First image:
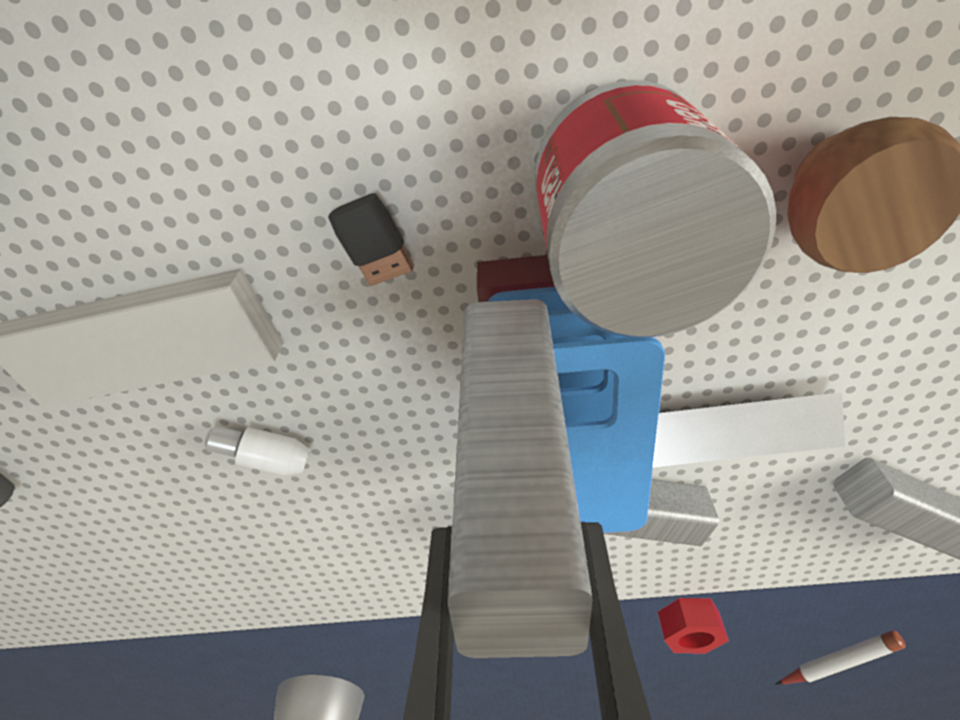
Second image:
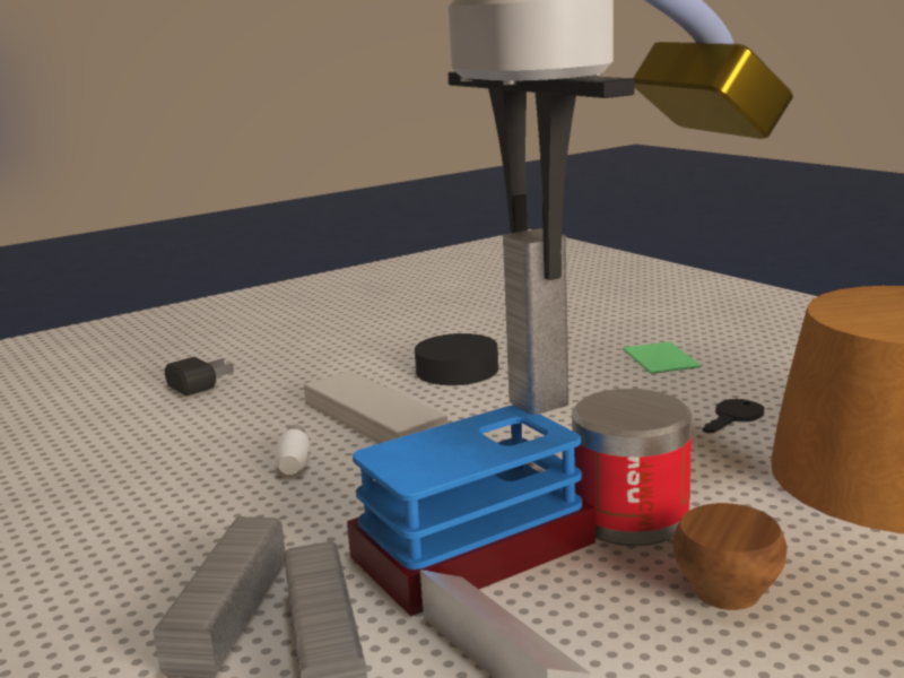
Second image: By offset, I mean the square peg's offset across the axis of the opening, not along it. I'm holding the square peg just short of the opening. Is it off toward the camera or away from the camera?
It's off away from the camera.
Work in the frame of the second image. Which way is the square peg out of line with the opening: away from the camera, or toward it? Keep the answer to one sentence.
It is out of line away from the camera.
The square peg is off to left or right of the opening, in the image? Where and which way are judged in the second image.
Right
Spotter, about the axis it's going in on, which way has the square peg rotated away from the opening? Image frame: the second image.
Clockwise
